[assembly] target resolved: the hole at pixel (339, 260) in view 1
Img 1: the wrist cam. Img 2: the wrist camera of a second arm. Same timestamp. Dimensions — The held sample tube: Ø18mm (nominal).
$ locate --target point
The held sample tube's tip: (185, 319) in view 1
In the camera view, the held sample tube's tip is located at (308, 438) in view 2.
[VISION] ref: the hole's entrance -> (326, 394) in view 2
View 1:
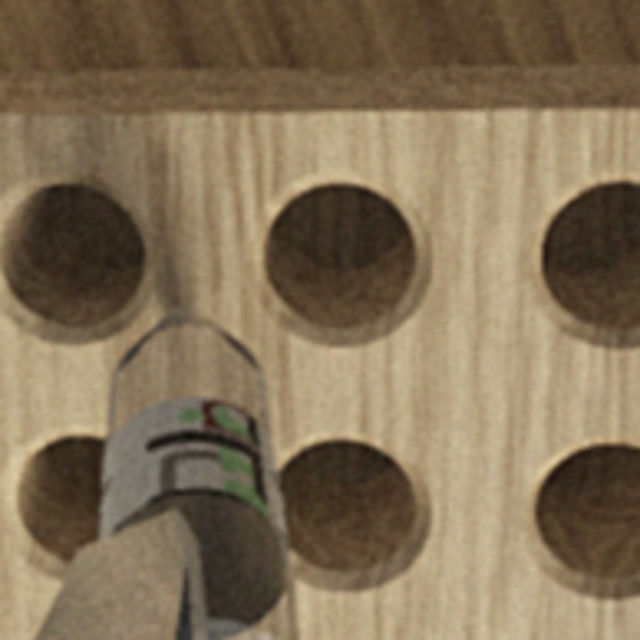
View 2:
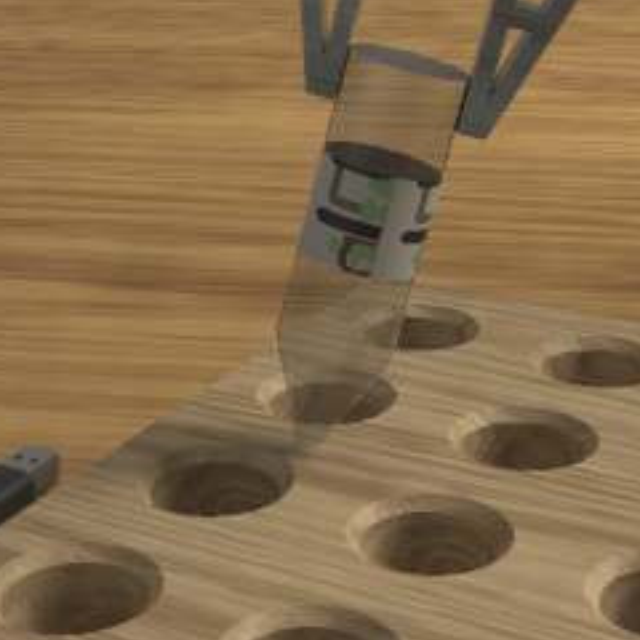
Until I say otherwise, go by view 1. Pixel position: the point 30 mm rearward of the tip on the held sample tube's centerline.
(190, 468)

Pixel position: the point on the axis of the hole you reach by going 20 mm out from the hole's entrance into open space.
(336, 313)

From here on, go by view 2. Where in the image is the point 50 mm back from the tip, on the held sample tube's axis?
(391, 129)

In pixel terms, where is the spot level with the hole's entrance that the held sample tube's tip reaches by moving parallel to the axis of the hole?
(308, 449)

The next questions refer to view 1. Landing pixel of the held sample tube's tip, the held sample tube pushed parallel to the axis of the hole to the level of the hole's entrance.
(187, 314)

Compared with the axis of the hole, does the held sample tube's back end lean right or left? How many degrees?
Right, 11°

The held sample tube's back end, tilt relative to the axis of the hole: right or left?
Right

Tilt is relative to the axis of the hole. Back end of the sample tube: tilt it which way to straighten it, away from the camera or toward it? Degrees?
Toward the camera, 9°

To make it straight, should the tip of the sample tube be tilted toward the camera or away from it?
The tip should be tilted 9° away from the camera.

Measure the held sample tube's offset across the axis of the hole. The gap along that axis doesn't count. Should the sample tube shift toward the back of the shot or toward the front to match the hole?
Toward the front

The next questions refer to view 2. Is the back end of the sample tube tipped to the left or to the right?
right

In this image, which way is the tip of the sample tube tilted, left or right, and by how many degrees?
Left, 14 degrees
